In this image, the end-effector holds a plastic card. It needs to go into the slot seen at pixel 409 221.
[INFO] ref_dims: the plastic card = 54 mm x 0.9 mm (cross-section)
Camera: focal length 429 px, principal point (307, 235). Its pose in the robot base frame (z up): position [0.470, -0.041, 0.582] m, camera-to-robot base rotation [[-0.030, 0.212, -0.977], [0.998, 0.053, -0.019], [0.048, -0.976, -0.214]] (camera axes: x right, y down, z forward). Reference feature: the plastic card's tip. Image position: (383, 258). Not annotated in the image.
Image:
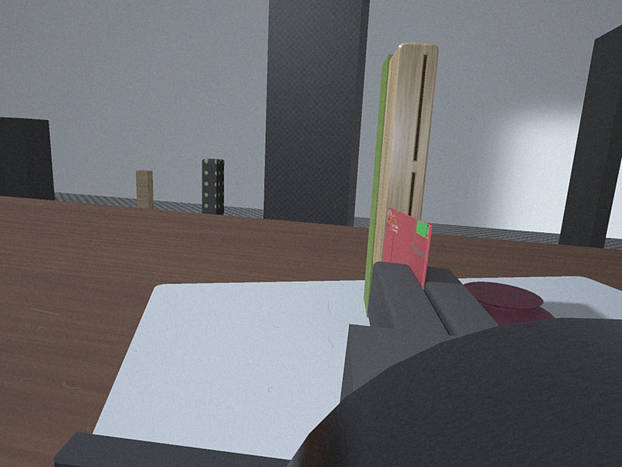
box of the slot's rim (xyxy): [403, 174, 415, 266]
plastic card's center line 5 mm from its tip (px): (384, 260)
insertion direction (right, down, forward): [0.07, -0.21, 0.98]
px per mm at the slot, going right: 1.8

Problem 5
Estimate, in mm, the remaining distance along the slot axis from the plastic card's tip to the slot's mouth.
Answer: Unclear when looking along the axis: about 11 to 37 mm. A side view would help.
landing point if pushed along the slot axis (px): (378, 248)

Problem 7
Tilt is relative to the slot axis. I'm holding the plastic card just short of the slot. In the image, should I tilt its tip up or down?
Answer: Up

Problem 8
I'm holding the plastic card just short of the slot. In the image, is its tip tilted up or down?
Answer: Down

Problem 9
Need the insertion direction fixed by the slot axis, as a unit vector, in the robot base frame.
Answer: [-1.00, 0.04, 0.00]

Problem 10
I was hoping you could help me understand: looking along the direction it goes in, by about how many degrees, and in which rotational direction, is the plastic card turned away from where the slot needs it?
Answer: 2° clockwise

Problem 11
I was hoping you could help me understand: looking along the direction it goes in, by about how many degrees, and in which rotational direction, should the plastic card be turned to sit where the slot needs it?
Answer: 2° counterclockwise

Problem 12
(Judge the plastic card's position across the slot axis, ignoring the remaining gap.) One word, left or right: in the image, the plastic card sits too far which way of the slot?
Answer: left

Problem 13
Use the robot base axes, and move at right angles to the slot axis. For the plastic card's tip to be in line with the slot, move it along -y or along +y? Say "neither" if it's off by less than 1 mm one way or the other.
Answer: +y

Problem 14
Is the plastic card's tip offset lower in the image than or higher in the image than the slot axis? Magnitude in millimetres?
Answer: lower, 16 mm

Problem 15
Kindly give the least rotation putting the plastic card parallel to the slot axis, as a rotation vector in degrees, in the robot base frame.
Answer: [0, 5, -2]
